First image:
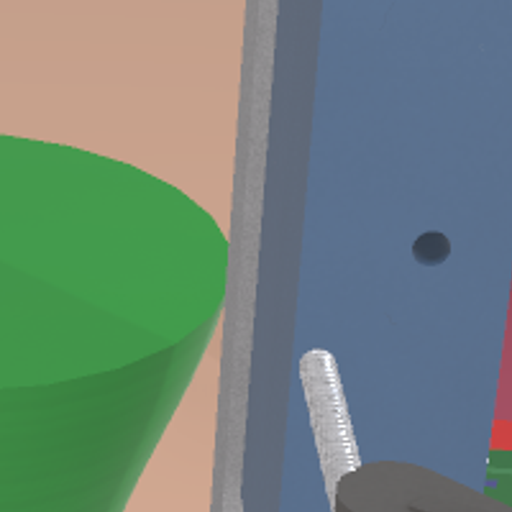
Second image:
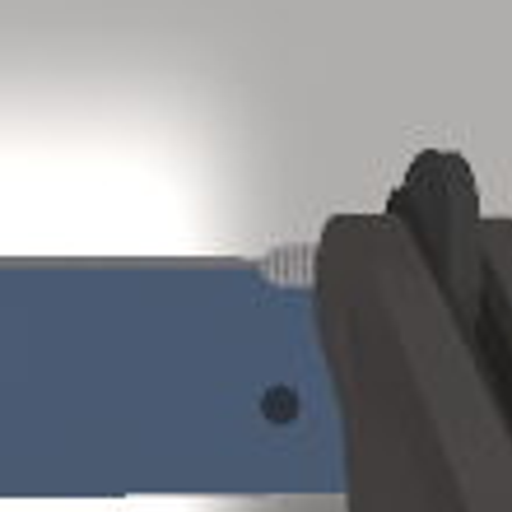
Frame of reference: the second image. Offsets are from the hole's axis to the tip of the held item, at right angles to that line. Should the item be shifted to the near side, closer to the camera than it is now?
No
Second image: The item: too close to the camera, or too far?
Too close
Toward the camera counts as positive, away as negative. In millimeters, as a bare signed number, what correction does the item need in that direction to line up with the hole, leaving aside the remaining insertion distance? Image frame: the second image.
-6
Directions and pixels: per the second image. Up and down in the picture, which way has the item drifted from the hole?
Up
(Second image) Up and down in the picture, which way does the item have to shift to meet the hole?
Down
